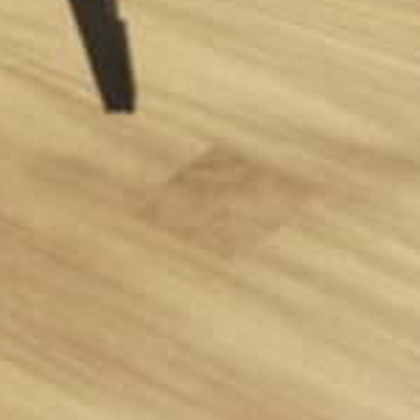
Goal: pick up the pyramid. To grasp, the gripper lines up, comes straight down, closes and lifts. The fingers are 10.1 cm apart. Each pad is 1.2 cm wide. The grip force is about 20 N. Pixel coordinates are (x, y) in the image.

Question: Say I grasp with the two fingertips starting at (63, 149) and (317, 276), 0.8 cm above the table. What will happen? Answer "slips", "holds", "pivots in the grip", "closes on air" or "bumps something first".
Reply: slips
